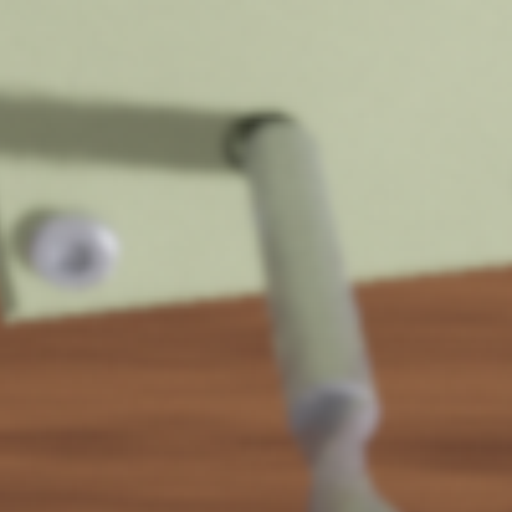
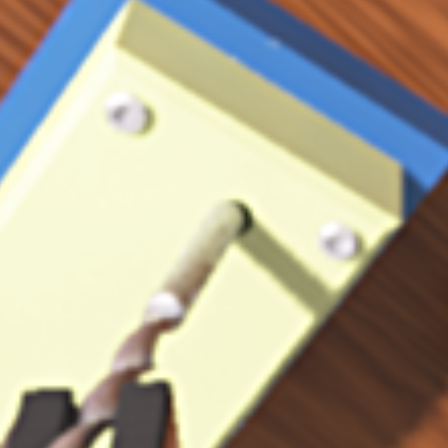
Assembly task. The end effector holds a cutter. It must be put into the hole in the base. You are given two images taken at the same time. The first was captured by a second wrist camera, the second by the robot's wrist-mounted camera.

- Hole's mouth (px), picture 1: [267, 147]
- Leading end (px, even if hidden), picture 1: [280, 151]
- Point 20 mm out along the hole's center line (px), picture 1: [232, 327]
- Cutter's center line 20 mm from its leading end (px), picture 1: [315, 329]
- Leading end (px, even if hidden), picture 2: [226, 216]
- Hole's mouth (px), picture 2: [232, 218]
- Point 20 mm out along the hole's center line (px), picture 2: [215, 304]
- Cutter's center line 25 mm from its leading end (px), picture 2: [173, 300]
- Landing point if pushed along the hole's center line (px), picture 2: [227, 214]
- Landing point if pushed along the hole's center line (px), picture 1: [281, 147]
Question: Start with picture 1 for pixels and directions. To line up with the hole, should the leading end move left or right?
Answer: Left
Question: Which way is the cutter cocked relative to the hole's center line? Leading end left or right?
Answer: Left
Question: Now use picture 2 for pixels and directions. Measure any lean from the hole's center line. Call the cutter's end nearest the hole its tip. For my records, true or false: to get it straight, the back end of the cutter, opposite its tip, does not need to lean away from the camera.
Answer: False
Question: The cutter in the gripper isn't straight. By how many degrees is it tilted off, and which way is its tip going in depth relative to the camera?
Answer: 6°, tip away from the camera
